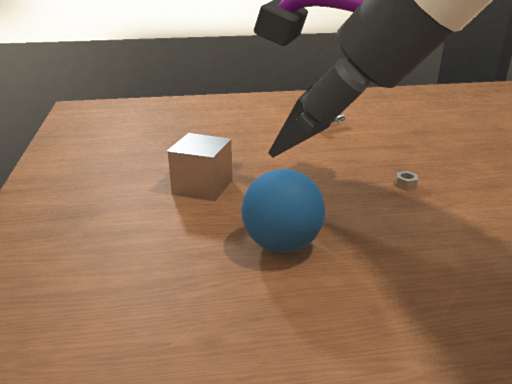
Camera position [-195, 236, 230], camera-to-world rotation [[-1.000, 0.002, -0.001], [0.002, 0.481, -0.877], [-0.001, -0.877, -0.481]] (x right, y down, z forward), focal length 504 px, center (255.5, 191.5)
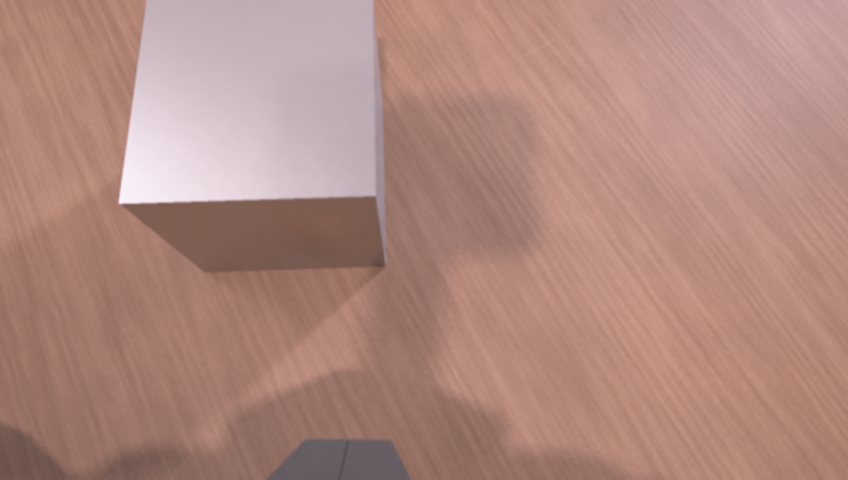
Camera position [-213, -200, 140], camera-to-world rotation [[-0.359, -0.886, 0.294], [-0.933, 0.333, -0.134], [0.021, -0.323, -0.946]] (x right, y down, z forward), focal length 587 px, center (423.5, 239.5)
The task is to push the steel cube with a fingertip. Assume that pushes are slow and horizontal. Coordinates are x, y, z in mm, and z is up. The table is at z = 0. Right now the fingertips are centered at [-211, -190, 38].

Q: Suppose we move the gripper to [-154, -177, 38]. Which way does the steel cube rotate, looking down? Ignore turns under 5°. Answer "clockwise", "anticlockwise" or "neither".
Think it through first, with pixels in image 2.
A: The push goes from [349, 451] to [190, 176].
In image 2, it goes mostly up.
The center of mass is at [280, 146]. Projected to the push's height, it's at [263, 109].
The push's line passes left of the center of mass.
Pushing up, left of the center of mass, turns it clockwise.
Answer: clockwise

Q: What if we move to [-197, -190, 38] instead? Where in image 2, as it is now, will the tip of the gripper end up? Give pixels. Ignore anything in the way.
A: [323, 370]
